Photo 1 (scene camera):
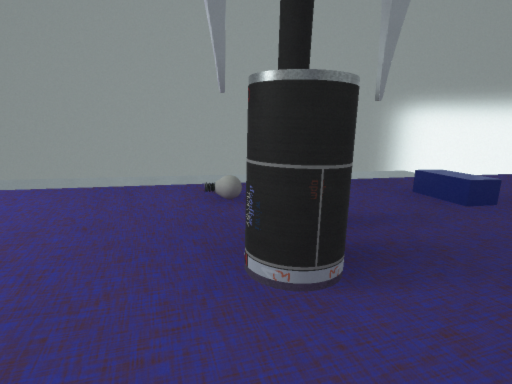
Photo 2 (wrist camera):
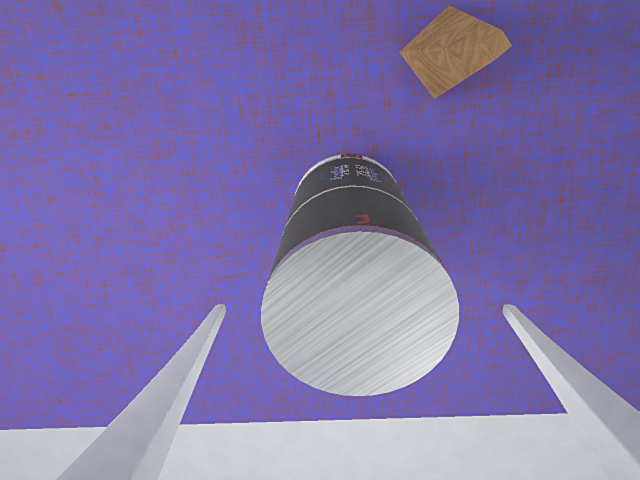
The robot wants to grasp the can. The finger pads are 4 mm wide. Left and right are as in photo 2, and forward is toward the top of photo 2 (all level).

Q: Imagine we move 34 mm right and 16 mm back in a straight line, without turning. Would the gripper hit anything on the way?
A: Yes.
